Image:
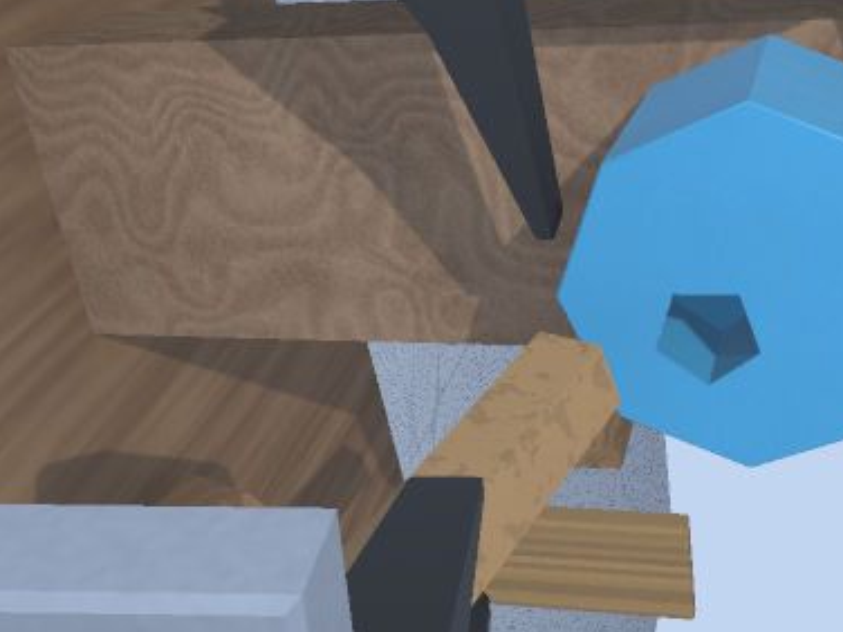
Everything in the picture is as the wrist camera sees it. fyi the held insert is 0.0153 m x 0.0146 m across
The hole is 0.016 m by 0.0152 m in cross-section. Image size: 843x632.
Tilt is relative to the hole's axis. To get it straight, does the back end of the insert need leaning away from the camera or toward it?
Toward the camera

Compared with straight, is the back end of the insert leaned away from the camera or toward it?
Away from the camera

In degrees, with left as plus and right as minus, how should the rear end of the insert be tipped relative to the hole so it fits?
-11°

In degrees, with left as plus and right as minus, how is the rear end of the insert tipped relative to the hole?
+11°

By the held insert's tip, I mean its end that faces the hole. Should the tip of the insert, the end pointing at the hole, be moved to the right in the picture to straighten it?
No

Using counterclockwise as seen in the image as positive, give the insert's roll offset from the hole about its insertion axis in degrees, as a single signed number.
-4

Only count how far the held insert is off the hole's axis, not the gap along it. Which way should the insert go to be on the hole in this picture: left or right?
right

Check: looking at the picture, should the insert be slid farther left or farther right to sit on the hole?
Farther right

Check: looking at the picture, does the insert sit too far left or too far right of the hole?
Too far left

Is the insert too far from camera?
Yes

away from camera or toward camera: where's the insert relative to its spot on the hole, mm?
away from camera, 7.5 mm

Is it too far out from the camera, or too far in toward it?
Too far out from the camera, 7.5 mm.
